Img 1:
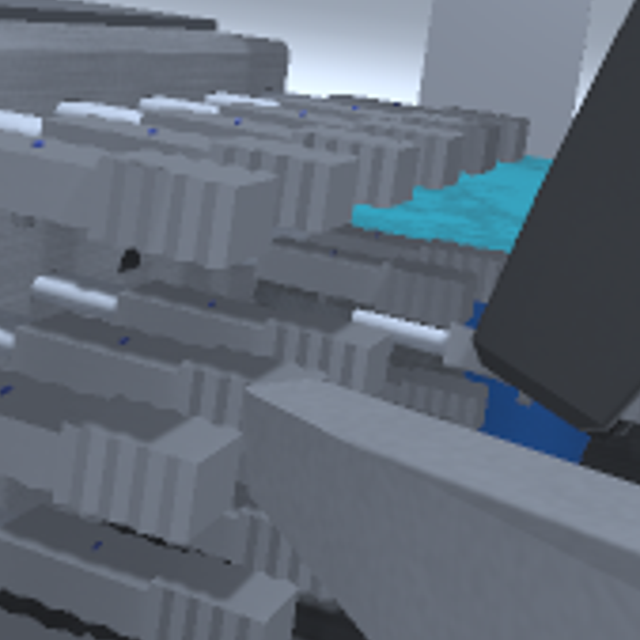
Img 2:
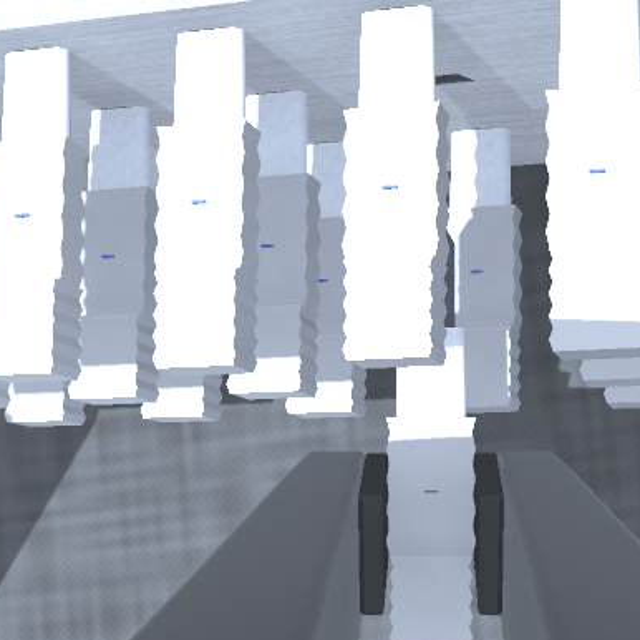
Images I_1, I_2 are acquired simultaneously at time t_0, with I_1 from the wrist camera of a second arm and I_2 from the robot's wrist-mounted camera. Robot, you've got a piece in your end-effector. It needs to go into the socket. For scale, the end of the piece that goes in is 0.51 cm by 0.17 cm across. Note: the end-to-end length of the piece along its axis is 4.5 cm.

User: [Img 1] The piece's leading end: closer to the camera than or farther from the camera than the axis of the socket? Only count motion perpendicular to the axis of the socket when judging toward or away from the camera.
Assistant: Closer
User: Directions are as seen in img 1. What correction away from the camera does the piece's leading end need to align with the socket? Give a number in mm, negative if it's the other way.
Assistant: 1.3
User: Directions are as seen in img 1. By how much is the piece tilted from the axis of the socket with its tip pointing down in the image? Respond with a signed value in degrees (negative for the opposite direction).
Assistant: -0.9
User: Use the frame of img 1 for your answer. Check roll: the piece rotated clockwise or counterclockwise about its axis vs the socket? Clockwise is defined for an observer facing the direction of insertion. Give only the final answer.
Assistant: Clockwise
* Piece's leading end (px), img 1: (256, 295)
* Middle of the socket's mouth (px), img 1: (130, 259)
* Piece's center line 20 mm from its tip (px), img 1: (443, 343)
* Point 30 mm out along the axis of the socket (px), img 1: (391, 322)
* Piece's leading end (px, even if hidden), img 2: (431, 223)
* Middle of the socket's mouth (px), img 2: (443, 79)
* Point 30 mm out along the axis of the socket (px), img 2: (443, 353)
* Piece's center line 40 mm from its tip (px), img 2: (431, 596)
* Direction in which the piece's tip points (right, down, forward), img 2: [0.00, -1.00, 0.06]
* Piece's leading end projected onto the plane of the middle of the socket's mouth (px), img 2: (431, 81)
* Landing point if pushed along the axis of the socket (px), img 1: (124, 263)
